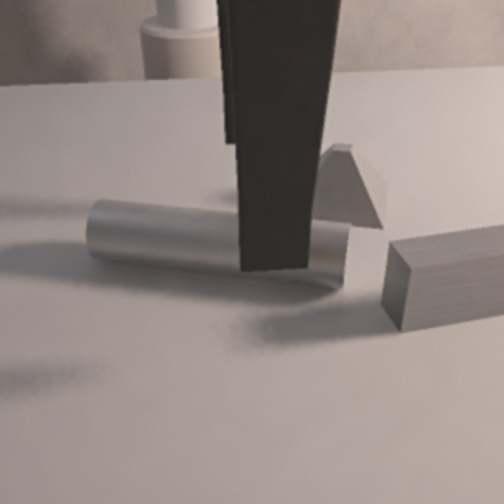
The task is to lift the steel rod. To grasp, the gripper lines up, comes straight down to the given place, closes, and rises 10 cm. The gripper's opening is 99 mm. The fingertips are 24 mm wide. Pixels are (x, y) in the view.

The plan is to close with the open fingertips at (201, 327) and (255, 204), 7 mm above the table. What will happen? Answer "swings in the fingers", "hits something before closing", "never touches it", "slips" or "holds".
holds
